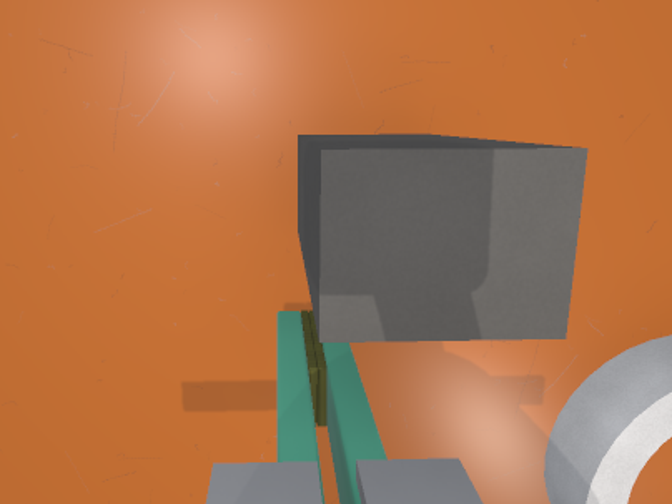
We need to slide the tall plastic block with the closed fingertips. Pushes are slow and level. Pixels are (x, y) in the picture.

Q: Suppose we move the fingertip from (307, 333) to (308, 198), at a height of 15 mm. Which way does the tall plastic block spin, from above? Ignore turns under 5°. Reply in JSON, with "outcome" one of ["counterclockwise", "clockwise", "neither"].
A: {"outcome": "clockwise"}
